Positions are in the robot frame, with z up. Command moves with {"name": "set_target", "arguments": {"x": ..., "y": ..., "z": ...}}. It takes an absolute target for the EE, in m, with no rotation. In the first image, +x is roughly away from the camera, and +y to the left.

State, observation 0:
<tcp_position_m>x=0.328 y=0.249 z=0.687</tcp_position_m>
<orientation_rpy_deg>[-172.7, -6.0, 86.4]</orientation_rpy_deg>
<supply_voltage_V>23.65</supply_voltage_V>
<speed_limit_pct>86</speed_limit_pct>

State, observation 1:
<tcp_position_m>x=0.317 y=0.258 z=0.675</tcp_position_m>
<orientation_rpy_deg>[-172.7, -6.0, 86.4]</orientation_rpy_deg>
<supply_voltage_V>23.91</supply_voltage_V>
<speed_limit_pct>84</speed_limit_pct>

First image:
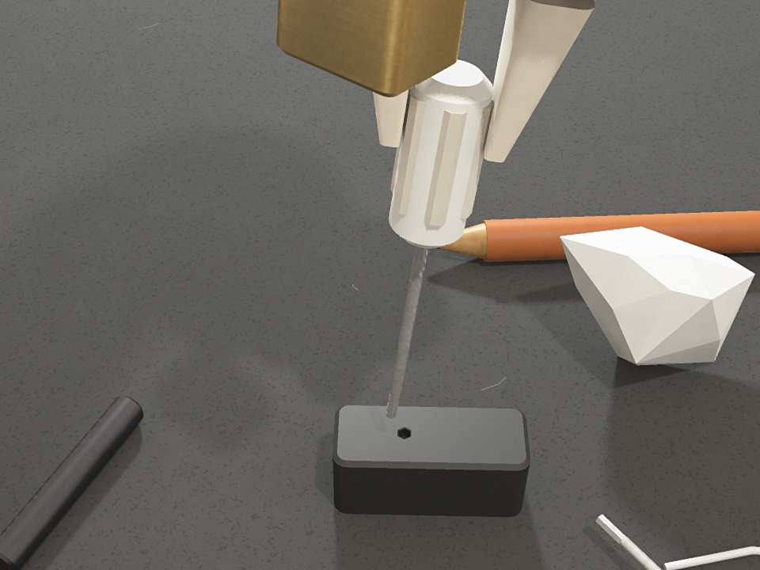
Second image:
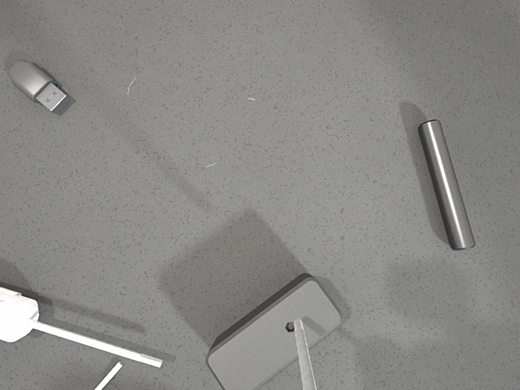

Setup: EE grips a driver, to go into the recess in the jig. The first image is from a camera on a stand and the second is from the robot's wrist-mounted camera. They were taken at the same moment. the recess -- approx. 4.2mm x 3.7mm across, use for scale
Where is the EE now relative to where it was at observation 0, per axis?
x=-0.011 y=0.009 z=-0.012
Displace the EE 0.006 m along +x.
{"name": "set_target", "arguments": {"x": 0.323, "y": 0.258, "z": 0.675}}
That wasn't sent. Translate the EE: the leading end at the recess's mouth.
{"name": "set_target", "arguments": {"x": 0.319, "y": 0.254, "z": 0.664}}
